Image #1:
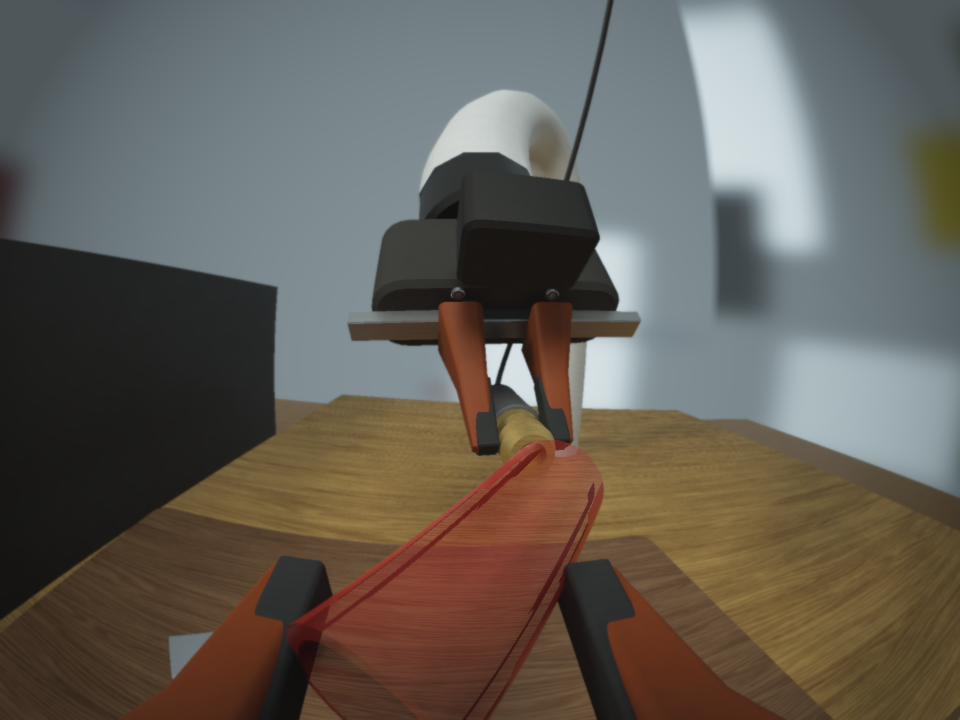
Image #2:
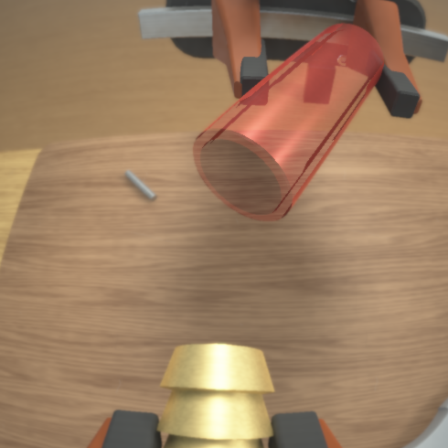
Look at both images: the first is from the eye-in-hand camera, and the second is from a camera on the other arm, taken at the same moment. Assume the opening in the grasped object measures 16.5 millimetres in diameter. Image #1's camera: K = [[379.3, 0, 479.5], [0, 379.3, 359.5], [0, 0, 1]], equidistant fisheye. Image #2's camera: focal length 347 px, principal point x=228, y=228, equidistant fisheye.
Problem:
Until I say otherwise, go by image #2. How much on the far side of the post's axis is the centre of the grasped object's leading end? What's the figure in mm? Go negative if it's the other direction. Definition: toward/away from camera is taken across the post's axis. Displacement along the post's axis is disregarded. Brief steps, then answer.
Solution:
Image #2: leading end at x=238, y=179, post at x=218, y=351
Image #1: leading end at x=553, y=487, post at x=532, y=456
Let g be the gap along the axis, d the offset away from image #2's camera, and s the offset to the right in image #2
s ≈ 2.0 mm
In image #2 it looks 28.1 mm out along the axis: 0.99 g - 0.15 d = 28.1
In image #1 it looks 7.5 mm out along the axis: 0.4 g + 0.76 d - 0.51 s = 7.5
Solving: g = 27.9 mm, d = -3.5 mm
Answer: -3.5
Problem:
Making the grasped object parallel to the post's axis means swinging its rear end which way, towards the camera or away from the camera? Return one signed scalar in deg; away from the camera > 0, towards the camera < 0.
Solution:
-3
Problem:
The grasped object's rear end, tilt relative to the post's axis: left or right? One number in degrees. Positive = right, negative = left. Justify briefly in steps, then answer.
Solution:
Leading end at x=238, y=179
50 mm back along its center line: x=343, y=63
If it were straight, that would be at x=242, y=33
The difference has a component of 100.7 px right
At about 3.76 px/mm, that's 100.7 / 3.76 = 26.8 mm
Its rear end leans asin(26.8 / 50) = 32° that way, so its leading end points left
Answer: +32
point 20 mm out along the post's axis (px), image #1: x=552, y=486
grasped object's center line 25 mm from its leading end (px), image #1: x=501, y=556
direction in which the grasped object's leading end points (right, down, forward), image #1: [0.46, -0.11, 0.88]
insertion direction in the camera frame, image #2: [-0.04, 0.87, -0.48]
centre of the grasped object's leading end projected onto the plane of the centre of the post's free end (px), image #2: x=233, y=348
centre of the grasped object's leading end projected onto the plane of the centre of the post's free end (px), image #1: x=525, y=445
